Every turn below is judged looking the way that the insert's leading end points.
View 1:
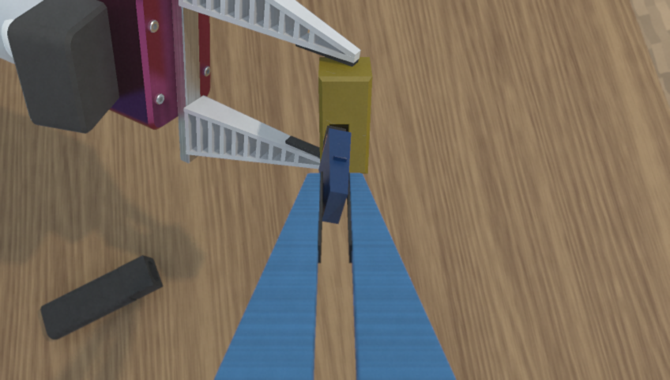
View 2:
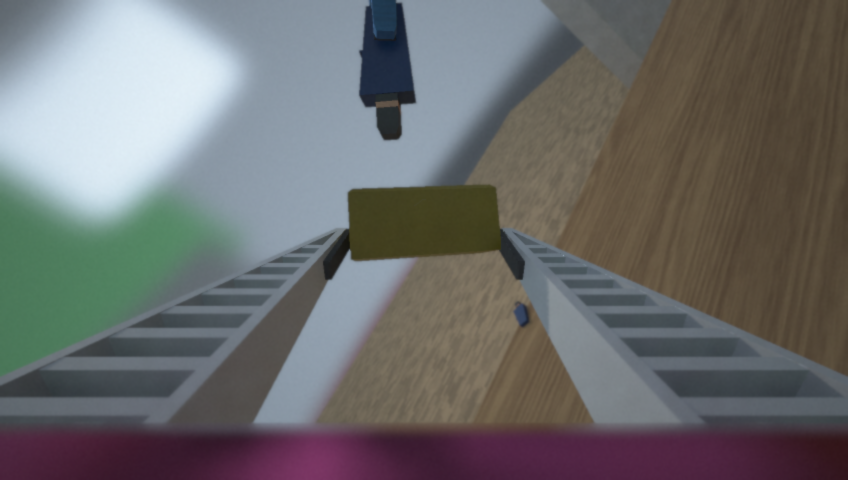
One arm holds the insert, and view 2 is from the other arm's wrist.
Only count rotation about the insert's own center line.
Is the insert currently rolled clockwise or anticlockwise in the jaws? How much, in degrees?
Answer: 13° clockwise
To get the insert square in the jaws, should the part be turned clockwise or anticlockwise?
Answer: anticlockwise
